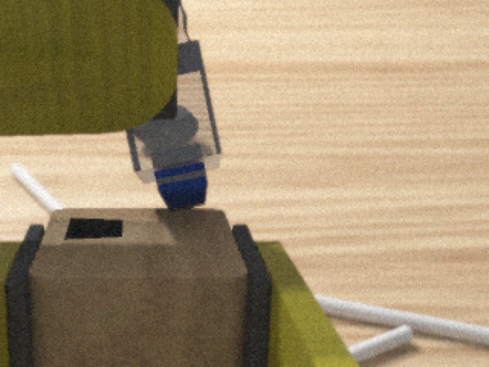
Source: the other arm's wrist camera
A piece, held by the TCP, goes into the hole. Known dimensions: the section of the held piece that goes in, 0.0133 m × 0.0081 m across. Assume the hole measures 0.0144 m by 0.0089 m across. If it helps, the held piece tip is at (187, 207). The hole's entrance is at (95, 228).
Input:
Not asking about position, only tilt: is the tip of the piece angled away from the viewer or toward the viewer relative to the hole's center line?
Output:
toward
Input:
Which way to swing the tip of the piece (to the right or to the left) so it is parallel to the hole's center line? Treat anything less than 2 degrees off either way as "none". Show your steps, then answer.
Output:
Tip at (187, 207)
10 mm back along its center line: (175, 148)
If it were straight, that would be at (188, 147)
The difference has a component of 12.4 px to the left
At about 6.1 px/mm, that's 12.4 / 6.1 = 2.0 mm
Its back end leans asin(2.0 / 10) = 12° that way, so its tip points to the right
Answer: left
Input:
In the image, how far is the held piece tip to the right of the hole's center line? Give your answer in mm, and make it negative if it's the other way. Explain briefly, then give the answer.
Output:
Tip at (187, 207), hole at (95, 228)
Gap along the axis ≈ 2.2 mm
Pushed straight in, it lands at (187, 220)
Its miss has a component of 92.2 px to the right
Scale that way ≈ 6.1 px/mm
Offset = 92.2 / 6.1 = 15.1 mm
Answer: 15.1
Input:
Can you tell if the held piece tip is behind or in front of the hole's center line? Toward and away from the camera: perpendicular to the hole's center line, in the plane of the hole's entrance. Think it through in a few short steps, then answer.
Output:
Tip at (187, 207), hole at (95, 228)
Gap along the axis ≈ 2.2 mm
Pushed straight in, it lands at (187, 220)
Its miss has a component of 8.0 px away from the viewer
Scale that way ≈ 1.49 px/mm
Offset = 8.0 / 1.49 = 5.4 mm
Answer: behind
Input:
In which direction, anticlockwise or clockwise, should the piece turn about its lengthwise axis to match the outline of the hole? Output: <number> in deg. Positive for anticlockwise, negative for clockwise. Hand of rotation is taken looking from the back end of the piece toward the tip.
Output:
2
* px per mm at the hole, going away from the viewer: 1.6
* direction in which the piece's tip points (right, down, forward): [0.20, 0.98, 0.02]
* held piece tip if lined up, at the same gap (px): (94, 215)
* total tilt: 20 degrees
